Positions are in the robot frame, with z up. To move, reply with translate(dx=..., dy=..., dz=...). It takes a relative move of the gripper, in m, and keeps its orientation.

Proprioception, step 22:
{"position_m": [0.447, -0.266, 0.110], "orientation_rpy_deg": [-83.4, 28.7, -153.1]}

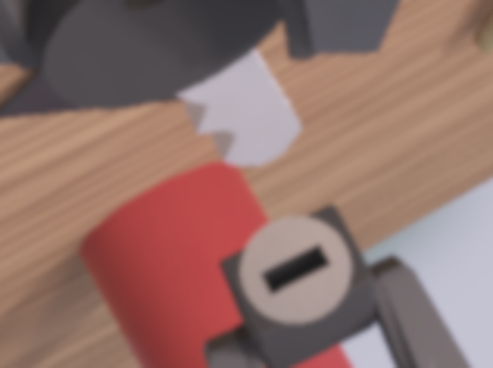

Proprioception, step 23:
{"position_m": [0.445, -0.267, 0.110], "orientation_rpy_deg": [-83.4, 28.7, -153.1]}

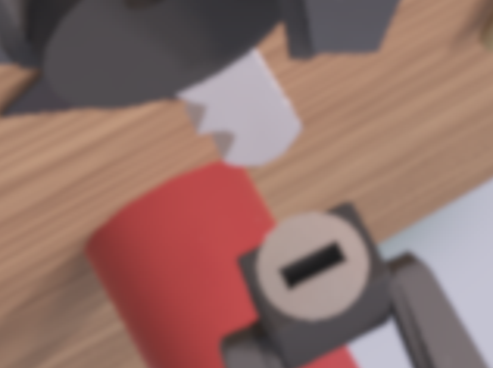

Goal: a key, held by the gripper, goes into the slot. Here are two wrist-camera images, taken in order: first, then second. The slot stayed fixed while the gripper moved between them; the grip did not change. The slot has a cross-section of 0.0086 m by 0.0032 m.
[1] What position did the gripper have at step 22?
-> [0.447, -0.266, 0.110]
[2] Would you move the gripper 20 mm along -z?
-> translate(dx=0.000, dy=0.000, dz=-0.020)
